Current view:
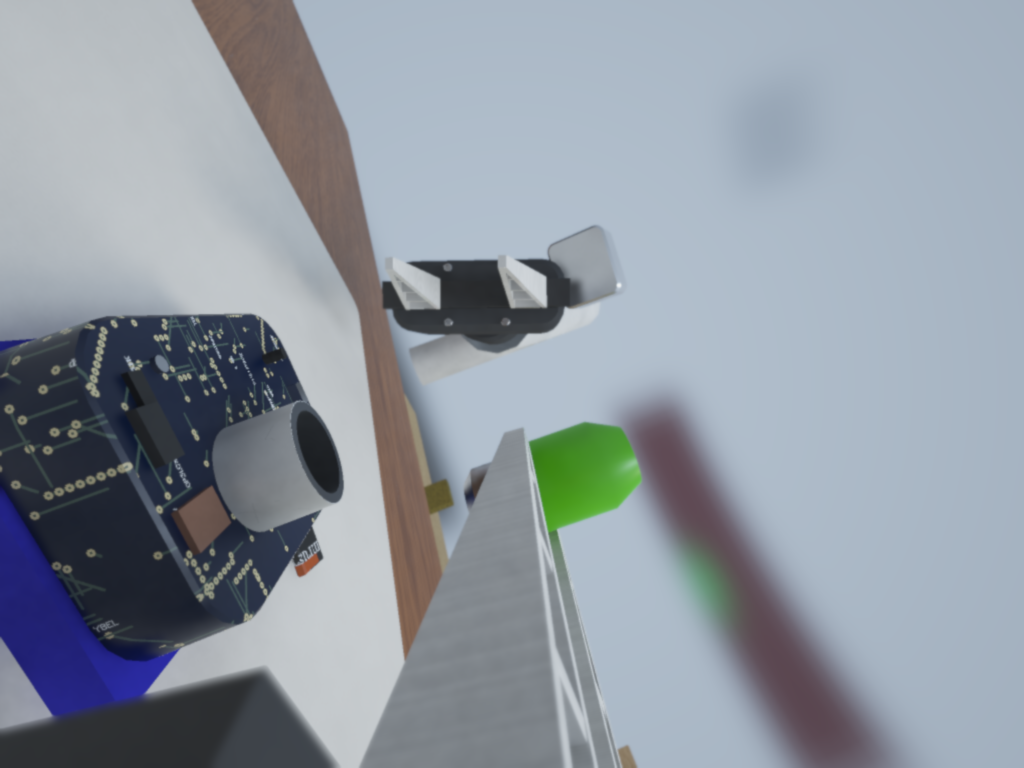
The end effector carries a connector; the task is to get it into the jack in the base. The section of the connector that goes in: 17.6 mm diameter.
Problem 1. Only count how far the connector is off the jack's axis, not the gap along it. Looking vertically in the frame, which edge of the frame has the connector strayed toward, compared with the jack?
The bottom edge

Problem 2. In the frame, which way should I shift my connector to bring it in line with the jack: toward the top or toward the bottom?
top

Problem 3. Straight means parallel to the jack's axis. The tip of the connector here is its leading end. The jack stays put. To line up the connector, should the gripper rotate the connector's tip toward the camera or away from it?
Rotate the tip 6° toward the camera.

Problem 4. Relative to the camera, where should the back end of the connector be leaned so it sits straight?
Away from the camera

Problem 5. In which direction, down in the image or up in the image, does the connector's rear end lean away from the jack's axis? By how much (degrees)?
Down, 2 deg

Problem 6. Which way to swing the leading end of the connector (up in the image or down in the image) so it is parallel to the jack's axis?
Down

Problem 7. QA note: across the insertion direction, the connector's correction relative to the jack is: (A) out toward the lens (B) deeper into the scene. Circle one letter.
A

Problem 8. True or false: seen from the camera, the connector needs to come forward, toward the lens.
True

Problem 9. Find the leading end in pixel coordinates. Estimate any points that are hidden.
(472, 508)

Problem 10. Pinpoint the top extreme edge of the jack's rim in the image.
(305, 410)

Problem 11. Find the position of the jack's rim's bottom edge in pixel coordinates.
(333, 493)

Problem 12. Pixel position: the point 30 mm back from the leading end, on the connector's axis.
(595, 465)

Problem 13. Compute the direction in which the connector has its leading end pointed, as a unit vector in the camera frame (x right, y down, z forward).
[-0.94, 0.33, 0.03]

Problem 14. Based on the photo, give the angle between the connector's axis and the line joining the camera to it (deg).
79 deg

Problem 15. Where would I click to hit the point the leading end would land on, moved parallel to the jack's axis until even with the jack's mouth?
(371, 548)
